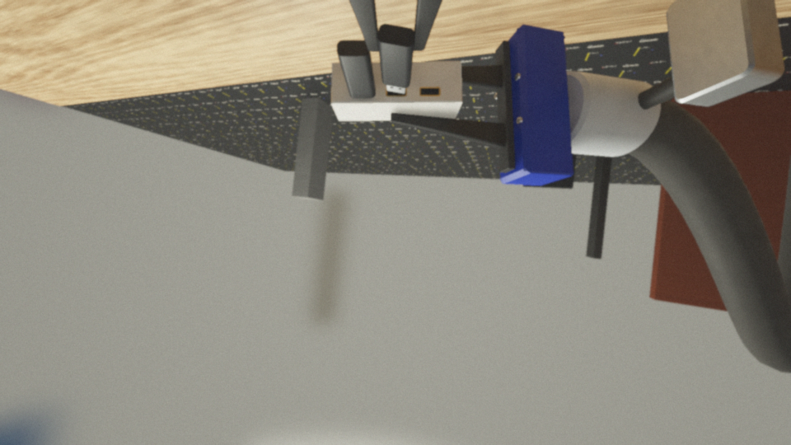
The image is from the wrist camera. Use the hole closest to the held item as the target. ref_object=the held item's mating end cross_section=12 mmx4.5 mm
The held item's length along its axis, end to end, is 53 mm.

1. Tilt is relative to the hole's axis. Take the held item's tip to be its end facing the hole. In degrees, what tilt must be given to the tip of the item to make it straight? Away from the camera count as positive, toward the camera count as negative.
-6°
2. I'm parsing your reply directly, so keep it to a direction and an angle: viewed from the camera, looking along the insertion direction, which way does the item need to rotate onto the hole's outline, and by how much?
counterclockwise 10°
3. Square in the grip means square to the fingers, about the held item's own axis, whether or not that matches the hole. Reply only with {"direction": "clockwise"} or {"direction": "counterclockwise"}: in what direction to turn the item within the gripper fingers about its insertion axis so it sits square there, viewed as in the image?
{"direction": "counterclockwise"}
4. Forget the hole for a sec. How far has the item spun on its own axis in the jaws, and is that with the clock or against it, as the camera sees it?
10 degrees with the clock
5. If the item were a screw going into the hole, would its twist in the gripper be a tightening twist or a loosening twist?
It would be a tightening twist of 10 degrees.
